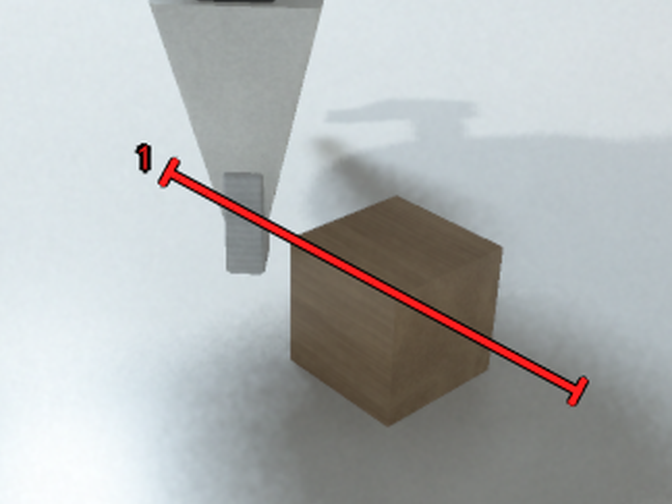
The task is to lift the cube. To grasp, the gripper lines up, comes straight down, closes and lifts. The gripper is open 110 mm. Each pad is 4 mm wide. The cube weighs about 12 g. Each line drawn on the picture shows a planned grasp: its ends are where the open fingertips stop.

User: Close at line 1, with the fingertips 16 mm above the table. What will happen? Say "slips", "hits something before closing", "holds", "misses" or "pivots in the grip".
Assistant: holds
